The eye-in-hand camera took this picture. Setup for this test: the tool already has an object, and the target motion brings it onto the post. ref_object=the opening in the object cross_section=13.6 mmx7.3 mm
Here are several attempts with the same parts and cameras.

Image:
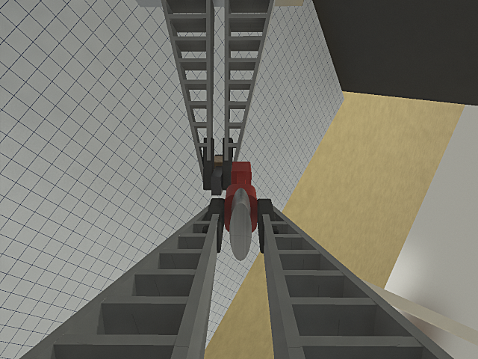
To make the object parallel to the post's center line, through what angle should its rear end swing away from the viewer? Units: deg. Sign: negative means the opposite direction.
1
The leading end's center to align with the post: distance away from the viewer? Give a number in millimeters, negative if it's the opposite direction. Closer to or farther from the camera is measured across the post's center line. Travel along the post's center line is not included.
13.4
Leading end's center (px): (241, 175)
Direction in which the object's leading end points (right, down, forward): [0.00, -0.28, 0.96]

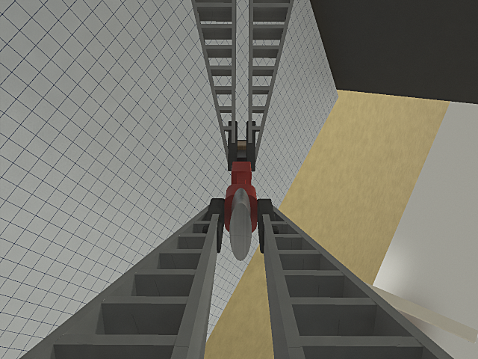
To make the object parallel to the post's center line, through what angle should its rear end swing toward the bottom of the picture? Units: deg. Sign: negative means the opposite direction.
0
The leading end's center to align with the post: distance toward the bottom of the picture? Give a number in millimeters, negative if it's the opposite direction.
0.0
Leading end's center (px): (241, 175)
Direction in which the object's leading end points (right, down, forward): [0.00, -0.28, 0.96]

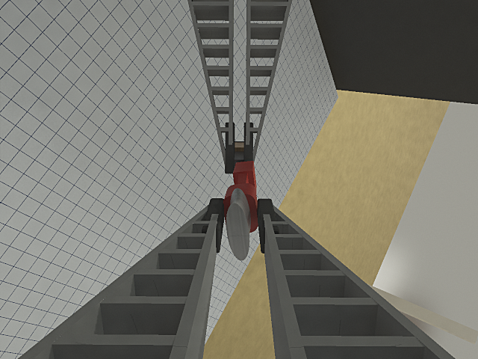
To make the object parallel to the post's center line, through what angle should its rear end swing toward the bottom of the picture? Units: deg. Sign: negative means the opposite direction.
0
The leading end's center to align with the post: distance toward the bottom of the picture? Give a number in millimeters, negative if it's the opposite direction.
0.3
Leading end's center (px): (246, 175)
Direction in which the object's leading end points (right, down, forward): [0.05, -0.28, 0.96]
